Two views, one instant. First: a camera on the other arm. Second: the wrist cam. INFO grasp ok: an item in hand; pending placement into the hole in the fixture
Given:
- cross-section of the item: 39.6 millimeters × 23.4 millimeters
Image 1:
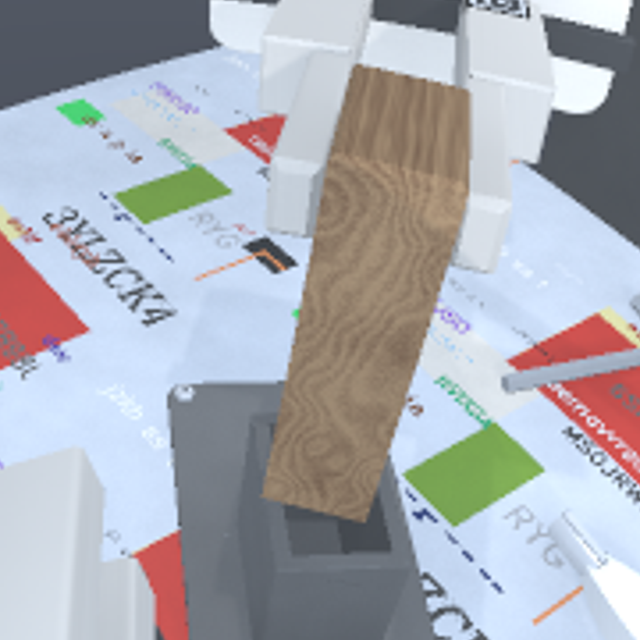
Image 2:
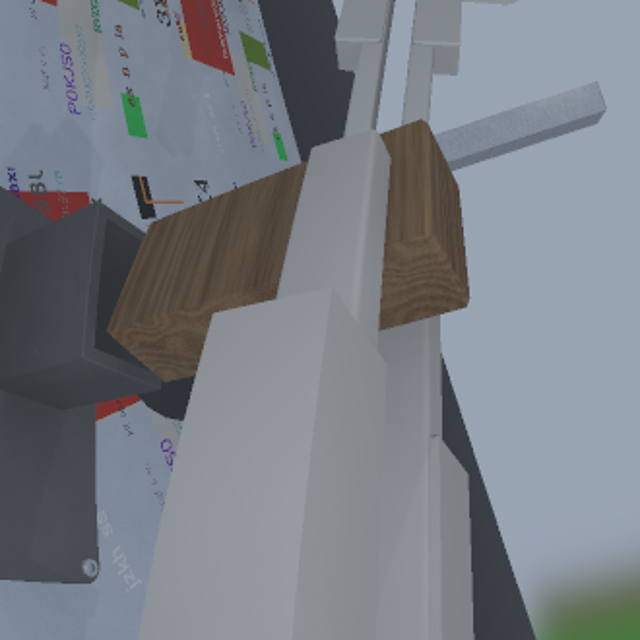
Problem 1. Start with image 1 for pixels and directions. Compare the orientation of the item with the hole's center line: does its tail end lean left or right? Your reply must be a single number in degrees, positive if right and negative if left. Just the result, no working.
2
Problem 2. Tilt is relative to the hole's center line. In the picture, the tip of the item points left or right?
left
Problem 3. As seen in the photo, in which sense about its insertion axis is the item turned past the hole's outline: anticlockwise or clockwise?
clockwise
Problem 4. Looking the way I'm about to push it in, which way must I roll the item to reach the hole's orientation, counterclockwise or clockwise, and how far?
Counterclockwise, 18°.
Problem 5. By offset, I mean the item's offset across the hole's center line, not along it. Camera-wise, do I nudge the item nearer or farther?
nearer
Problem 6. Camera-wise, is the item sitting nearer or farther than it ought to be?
farther
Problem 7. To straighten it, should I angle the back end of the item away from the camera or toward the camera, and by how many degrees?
Toward the camera, 2 degrees
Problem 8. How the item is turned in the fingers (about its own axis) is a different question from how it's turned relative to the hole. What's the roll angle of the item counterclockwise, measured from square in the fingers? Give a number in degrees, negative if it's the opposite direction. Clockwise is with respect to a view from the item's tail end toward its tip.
0
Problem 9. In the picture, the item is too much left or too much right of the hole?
Too much left
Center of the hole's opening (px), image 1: (328, 485)
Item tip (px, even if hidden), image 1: (325, 450)
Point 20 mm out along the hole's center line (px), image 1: (341, 428)
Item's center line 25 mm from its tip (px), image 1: (346, 371)
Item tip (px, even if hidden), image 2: (152, 300)
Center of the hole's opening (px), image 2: (128, 295)
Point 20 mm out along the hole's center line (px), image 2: (180, 277)
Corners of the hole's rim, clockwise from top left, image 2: (106, 217), (157, 251), (153, 372), (94, 347)
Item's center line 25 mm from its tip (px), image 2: (221, 278)
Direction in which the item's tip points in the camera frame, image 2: [-0.93, 0.30, 0.23]
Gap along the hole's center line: 8.7 mm
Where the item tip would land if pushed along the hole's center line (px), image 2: (130, 308)
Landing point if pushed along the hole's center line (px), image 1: (320, 473)
